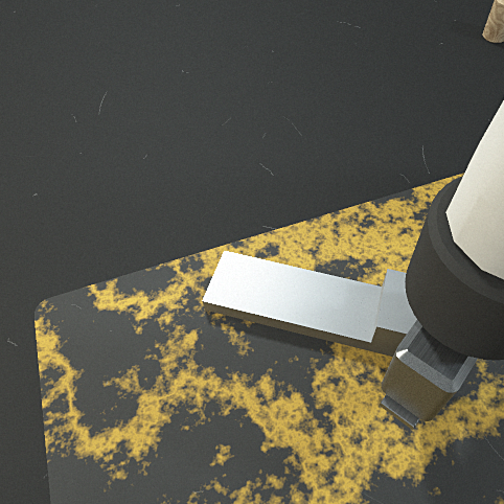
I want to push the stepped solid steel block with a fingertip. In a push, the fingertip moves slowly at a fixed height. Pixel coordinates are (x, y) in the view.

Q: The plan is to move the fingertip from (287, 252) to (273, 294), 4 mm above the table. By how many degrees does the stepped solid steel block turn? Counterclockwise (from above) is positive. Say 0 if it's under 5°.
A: 25
